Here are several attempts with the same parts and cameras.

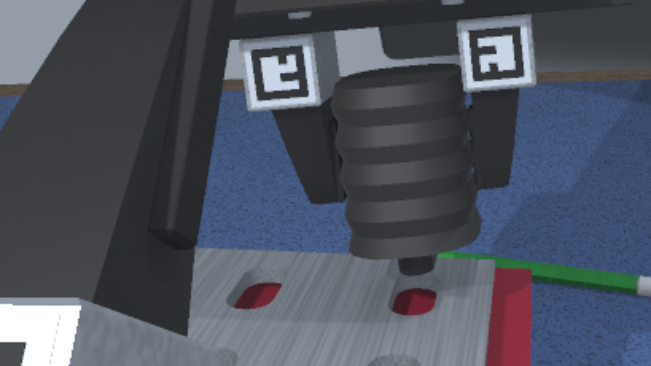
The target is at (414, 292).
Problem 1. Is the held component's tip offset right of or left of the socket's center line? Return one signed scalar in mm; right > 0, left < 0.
1.2

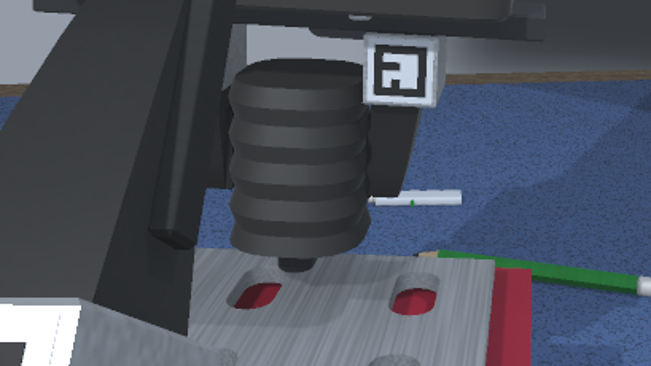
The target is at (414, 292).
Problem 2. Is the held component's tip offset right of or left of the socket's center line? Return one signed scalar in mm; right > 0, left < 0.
-28.2

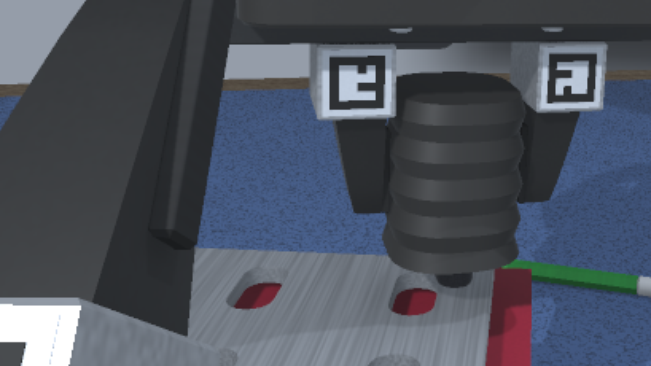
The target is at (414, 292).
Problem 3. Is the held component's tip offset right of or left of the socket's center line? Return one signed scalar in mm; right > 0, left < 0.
8.5

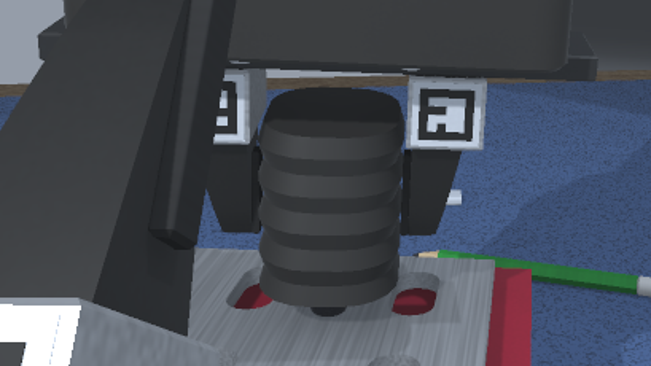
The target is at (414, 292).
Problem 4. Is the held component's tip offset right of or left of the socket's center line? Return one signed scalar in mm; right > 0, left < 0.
-20.6

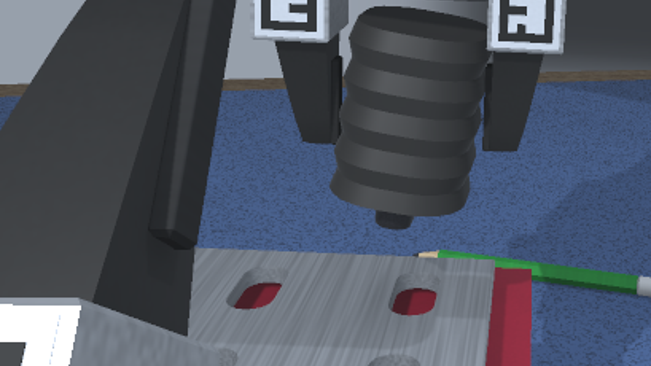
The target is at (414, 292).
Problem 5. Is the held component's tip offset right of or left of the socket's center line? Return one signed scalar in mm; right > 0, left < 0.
-4.5

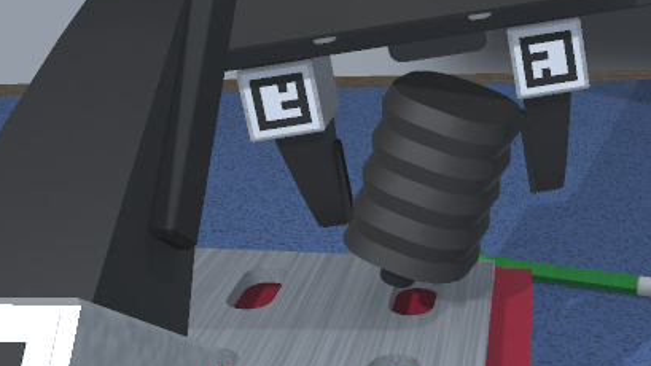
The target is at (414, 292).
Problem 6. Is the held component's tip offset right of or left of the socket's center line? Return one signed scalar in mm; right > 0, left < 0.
-2.4

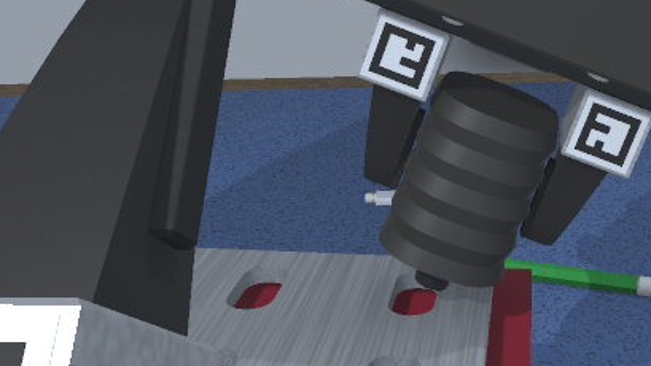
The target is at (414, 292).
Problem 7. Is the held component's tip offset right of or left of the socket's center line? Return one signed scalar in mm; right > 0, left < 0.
4.7

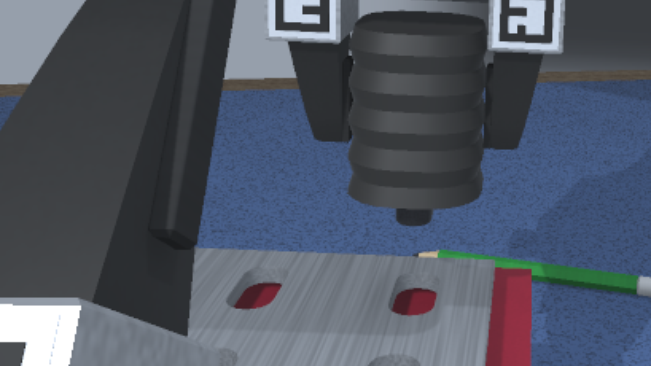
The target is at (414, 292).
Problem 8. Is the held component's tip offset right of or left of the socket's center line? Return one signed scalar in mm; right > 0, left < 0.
0.0
